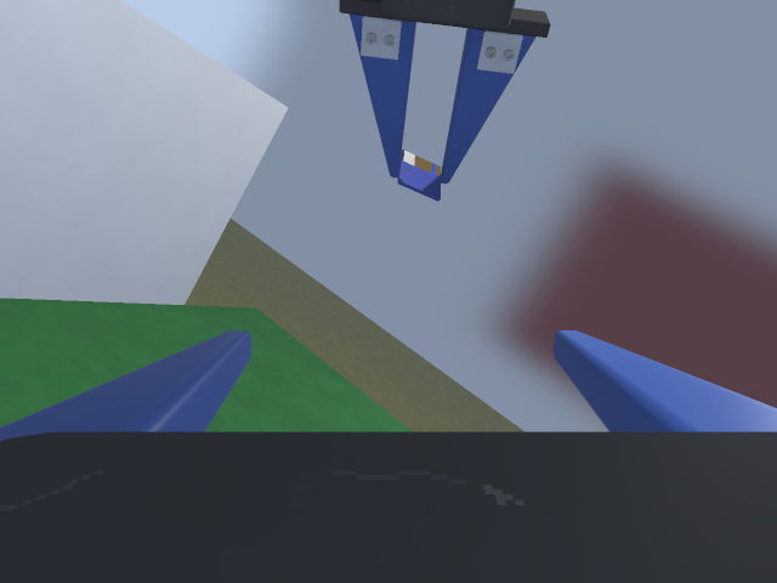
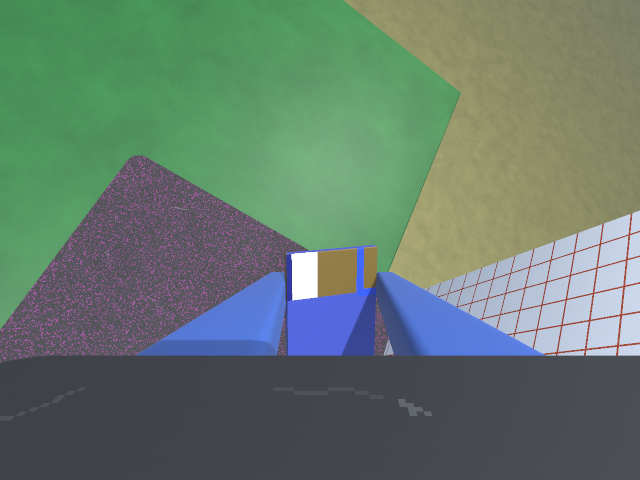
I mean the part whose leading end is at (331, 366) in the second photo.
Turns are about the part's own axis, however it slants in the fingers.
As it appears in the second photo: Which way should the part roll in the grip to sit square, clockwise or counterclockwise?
Clockwise
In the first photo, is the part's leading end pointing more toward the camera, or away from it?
Toward
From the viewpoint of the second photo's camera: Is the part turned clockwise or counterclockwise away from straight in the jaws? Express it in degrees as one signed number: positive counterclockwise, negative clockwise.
19
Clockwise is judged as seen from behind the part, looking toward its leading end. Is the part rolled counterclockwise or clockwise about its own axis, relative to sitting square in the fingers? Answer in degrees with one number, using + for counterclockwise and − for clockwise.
19
